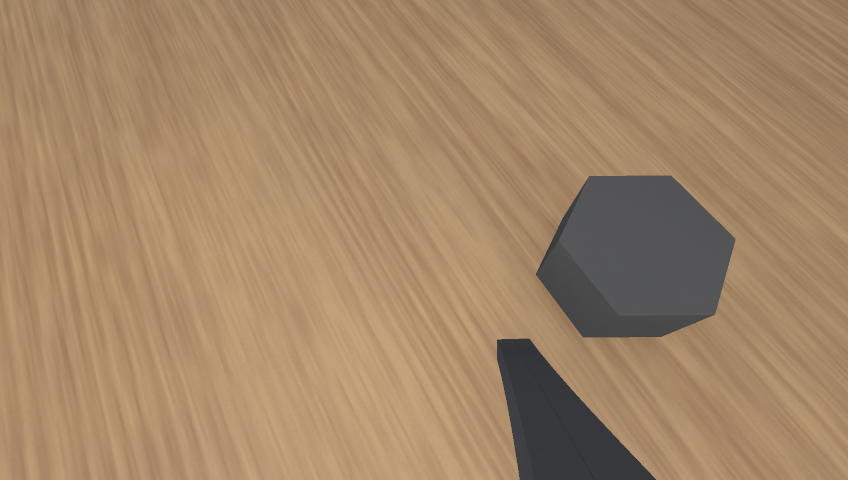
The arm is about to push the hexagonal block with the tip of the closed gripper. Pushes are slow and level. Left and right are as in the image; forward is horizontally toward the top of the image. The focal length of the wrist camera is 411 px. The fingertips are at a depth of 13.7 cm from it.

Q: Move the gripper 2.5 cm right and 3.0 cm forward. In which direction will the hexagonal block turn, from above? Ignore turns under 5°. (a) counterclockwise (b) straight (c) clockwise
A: c

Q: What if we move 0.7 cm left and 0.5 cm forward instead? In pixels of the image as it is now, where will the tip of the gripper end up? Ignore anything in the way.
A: (490, 331)

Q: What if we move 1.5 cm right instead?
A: (556, 347)

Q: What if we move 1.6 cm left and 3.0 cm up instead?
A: (473, 325)
